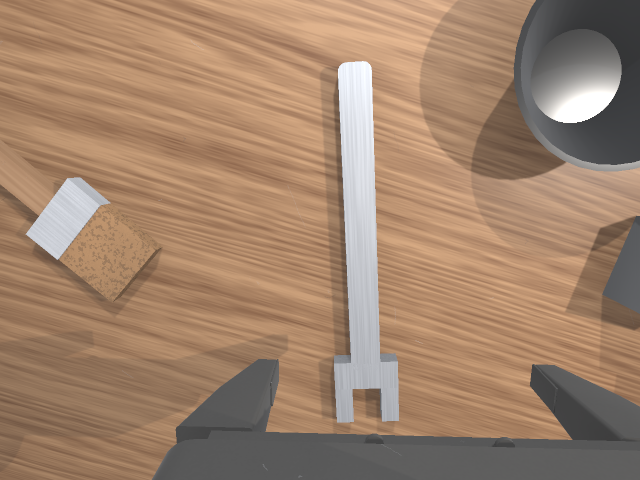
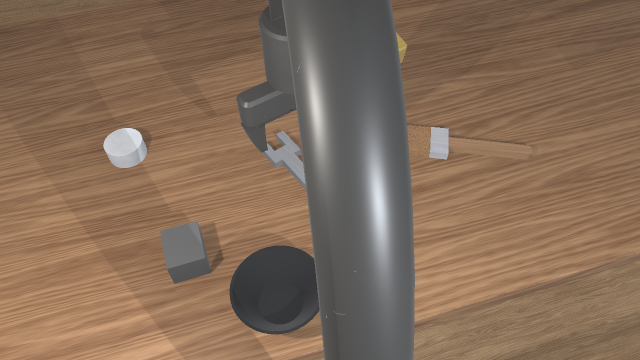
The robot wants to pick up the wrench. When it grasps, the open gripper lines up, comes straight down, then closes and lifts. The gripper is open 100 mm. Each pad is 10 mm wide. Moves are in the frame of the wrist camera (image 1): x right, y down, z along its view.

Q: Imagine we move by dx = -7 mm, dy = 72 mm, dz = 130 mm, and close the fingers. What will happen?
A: It swings in the fingers, since they grip too far from its center of mass.

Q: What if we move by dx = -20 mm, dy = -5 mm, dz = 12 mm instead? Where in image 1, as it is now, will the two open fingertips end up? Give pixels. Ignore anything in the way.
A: [235, 349] and [467, 354]

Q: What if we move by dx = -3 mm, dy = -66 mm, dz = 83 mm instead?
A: [287, 218] and [453, 219]

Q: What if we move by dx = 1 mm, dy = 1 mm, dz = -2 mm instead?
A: [280, 373] and [536, 378]

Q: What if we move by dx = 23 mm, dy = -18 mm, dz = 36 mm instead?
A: [332, 310] and [538, 313]
